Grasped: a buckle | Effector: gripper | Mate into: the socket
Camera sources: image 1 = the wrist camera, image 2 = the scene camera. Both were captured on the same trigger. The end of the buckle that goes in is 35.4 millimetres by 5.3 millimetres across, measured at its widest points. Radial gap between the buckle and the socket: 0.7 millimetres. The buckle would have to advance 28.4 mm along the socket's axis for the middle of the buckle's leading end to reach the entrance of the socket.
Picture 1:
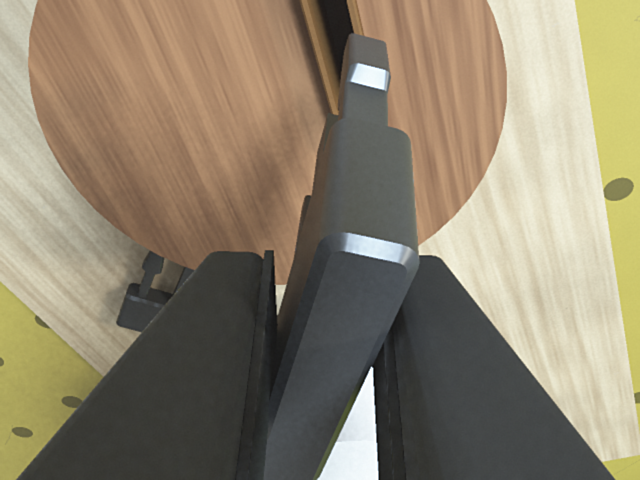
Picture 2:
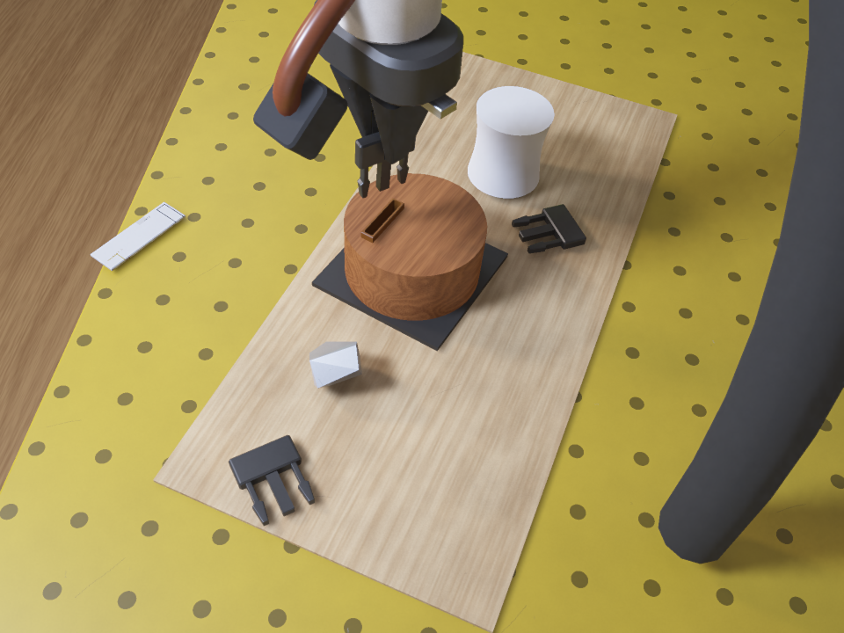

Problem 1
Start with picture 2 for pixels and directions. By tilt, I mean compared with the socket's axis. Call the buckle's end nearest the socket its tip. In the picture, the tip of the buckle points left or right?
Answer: left
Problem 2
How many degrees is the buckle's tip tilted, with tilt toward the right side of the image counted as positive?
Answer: -2°
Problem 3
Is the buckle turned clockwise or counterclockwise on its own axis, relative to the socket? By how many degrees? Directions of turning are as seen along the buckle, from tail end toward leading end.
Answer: Clockwise, 27°
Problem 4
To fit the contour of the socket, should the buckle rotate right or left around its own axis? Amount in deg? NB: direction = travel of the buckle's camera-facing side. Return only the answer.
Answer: Right, 27°
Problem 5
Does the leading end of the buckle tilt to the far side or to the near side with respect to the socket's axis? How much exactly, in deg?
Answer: Far side, 3°
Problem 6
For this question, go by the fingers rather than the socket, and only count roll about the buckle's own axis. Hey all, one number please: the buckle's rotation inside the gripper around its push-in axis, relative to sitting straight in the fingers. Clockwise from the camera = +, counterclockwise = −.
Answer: 12°
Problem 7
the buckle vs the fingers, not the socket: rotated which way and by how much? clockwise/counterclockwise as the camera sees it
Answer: clockwise, 12°
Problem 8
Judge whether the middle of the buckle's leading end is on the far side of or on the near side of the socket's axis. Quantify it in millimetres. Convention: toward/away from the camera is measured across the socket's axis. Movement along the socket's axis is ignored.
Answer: Near side, 2.1 mm
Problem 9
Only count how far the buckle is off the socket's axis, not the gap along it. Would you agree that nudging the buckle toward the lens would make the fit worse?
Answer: Yes
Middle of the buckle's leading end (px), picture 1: x=339, y=135
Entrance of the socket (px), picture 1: x=342, y=60
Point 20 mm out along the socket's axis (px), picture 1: x=343, y=118
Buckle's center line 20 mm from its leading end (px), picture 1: x=332, y=220
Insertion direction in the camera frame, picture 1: [0.00, -0.67, 0.75]
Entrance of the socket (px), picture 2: x=383, y=217
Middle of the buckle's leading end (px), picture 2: x=382, y=187
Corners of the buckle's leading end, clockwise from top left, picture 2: x=358, y=193, x=401, y=177, x=405, y=182, x=362, y=198
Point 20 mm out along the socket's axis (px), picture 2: x=383, y=195
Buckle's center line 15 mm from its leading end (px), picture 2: x=383, y=170
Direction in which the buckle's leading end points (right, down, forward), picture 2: [-0.09, 0.57, 0.81]
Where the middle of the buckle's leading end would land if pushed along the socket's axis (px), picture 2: x=381, y=219
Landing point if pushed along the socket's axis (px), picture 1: x=338, y=49
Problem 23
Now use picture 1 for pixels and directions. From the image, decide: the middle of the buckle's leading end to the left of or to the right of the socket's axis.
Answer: Left
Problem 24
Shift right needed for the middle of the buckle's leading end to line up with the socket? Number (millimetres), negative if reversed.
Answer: +0.7
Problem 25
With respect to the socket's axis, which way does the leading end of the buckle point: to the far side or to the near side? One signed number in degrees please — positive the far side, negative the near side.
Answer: +1
